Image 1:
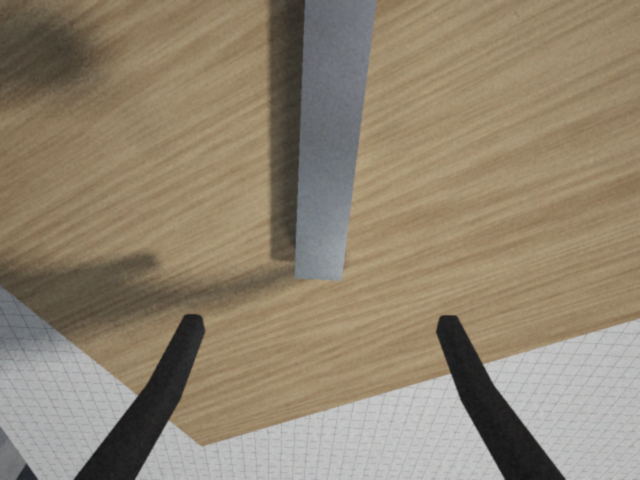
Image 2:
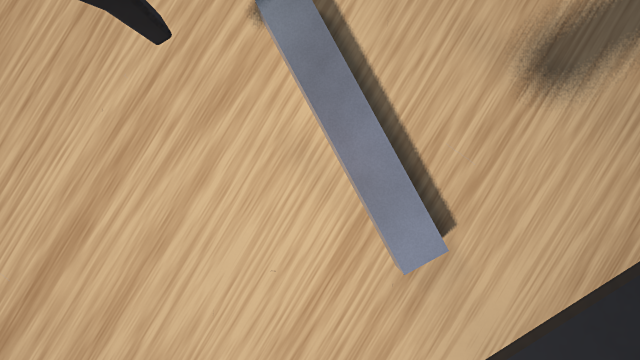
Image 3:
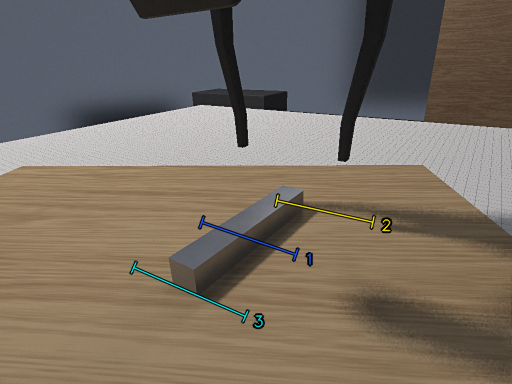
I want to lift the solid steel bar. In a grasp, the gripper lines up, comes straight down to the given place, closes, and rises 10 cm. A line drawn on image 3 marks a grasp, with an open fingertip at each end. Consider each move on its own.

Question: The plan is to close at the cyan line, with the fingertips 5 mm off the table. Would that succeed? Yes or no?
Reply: No

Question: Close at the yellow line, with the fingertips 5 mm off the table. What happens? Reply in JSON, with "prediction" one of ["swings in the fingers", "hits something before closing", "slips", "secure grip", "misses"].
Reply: {"prediction": "slips"}
